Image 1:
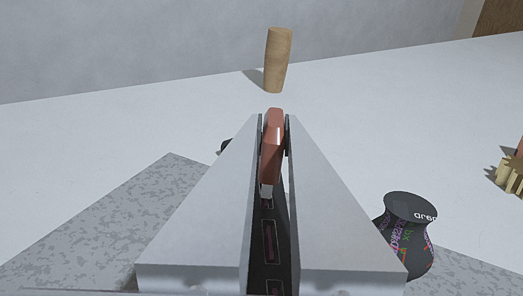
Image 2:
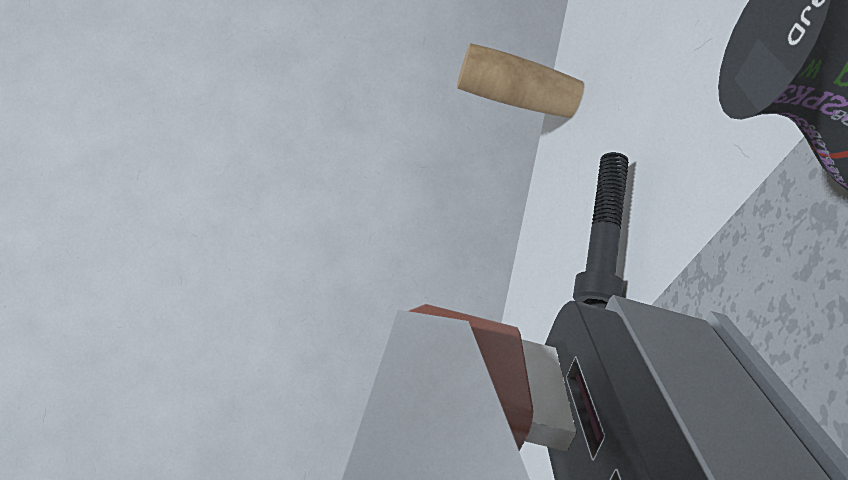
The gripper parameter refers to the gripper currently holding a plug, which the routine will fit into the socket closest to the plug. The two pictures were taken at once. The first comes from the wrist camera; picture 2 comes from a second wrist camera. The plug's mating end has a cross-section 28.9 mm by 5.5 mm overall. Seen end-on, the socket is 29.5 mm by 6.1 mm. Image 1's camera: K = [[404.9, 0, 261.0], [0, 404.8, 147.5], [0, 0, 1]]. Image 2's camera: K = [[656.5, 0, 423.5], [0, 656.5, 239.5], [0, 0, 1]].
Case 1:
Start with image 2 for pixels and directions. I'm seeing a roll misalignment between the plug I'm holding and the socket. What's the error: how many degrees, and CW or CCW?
5° CW

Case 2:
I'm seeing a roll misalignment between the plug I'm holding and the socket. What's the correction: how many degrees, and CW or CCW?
5° CCW
